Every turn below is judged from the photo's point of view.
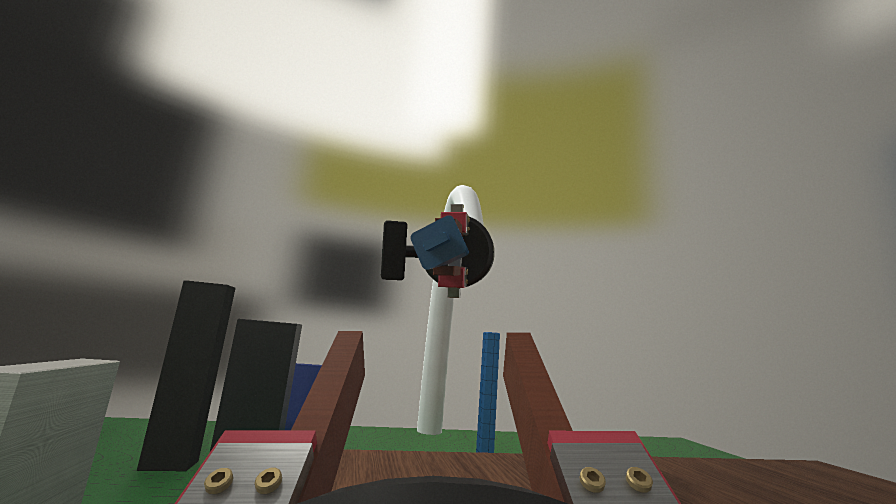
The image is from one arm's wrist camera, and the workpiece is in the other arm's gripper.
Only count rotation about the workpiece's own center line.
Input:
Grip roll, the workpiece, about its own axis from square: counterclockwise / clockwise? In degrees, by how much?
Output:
27° counterclockwise
